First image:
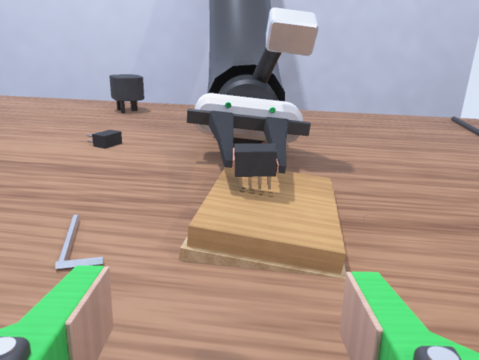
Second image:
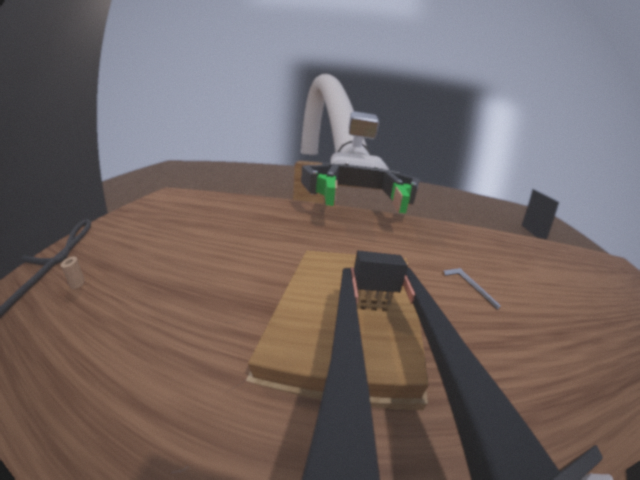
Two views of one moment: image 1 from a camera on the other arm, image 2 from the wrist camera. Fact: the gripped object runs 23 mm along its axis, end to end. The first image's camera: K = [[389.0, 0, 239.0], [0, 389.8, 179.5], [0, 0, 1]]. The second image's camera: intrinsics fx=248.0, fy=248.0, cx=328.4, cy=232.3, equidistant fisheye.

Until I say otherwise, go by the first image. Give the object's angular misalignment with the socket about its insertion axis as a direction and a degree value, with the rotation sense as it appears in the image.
anticlockwise 10 deg
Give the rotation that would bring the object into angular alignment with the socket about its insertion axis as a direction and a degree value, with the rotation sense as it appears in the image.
clockwise 10 deg
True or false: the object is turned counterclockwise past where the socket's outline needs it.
True
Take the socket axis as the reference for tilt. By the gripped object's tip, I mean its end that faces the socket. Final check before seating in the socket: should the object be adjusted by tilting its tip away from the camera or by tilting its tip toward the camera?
It should be adjusted by tilting its tip 6° toward the camera.
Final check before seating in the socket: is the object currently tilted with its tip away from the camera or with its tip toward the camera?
It is tilted with its tip 6° away from the camera.
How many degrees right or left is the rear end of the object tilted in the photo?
6° left.
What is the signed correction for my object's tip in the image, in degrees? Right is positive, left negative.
-6°
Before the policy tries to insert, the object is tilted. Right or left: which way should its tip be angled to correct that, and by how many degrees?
Left, 6 degrees
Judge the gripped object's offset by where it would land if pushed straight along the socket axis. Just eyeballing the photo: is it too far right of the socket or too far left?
It's too far left.
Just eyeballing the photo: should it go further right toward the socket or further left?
It should go further right.
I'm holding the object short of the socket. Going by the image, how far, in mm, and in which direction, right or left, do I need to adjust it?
1.3 mm, right
